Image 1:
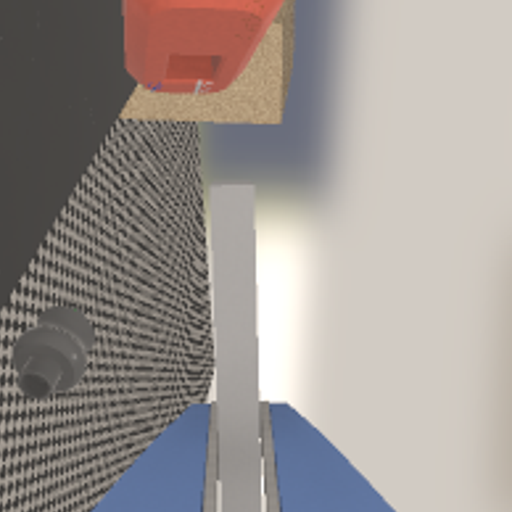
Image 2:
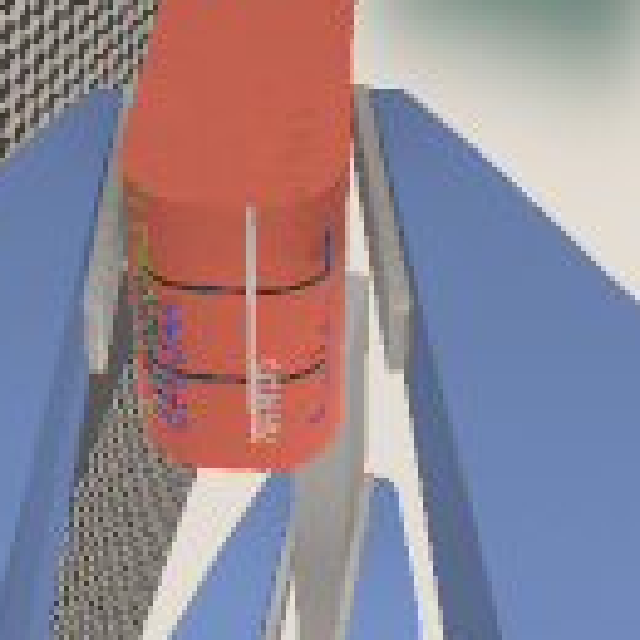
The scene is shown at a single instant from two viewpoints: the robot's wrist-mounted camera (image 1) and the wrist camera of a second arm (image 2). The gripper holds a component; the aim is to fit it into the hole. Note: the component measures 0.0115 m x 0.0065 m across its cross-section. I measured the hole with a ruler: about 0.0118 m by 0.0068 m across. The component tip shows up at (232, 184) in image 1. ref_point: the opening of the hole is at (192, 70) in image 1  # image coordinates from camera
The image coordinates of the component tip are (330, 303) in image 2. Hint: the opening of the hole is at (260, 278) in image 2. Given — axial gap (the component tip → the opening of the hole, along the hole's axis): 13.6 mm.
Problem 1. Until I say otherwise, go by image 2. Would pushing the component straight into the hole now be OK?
Not yet. Tilt the component's tail end 2° toward the viewer, pivoting on its tip. Roll it 11° clockwise, as seen from its tail end. Shift the component 7.4 mm to the left and 10.0 mm toward the viewer. Then guide it straight in.
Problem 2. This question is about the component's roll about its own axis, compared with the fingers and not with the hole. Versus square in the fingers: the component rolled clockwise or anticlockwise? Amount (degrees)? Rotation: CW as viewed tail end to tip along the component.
Anticlockwise, 1°
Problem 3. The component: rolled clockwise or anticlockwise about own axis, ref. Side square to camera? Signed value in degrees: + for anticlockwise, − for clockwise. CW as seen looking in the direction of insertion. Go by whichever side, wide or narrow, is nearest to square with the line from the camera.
13
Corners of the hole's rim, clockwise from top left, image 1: (170, 55), (223, 57), (212, 83), (164, 82)
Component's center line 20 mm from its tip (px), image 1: (236, 314)
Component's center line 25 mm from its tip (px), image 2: (330, 446)
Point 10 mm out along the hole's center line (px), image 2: (261, 349)
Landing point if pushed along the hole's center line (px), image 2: (333, 210)
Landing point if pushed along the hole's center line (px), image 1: (231, 92)
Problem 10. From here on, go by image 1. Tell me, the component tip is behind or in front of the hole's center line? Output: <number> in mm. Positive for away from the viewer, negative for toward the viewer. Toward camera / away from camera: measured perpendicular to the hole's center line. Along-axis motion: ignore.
11.2
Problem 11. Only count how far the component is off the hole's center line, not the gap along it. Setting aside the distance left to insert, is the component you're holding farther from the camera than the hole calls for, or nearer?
Farther
